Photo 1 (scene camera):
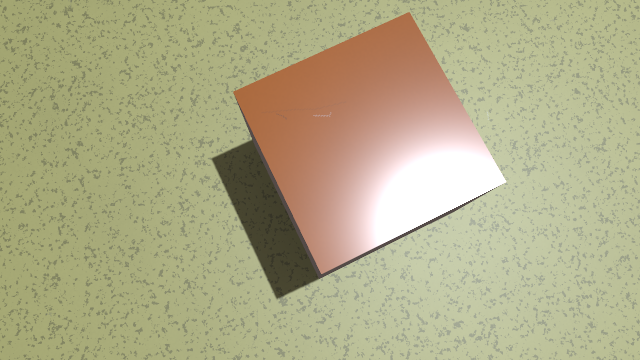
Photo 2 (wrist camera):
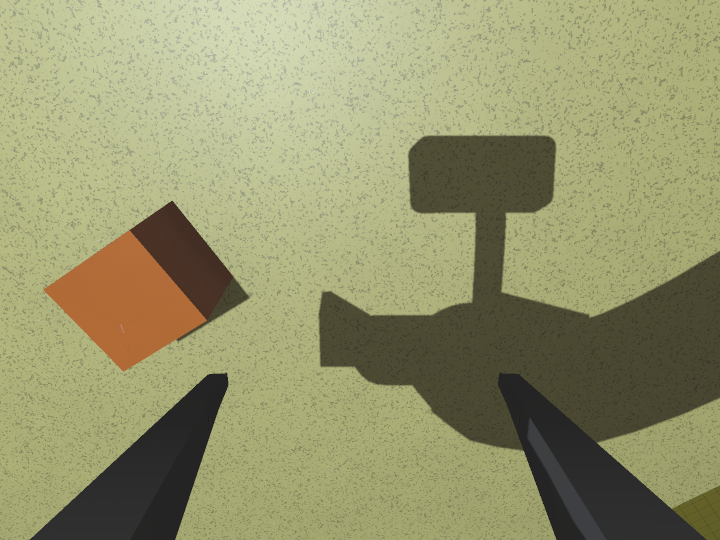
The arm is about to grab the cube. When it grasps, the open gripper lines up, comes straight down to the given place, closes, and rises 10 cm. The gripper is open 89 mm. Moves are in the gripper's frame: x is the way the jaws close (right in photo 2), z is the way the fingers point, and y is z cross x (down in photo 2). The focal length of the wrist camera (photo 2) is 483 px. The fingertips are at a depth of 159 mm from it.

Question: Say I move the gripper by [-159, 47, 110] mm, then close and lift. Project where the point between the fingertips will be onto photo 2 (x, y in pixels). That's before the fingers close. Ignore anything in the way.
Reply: [83, 335]

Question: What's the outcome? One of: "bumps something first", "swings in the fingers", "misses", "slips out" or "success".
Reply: bumps something first
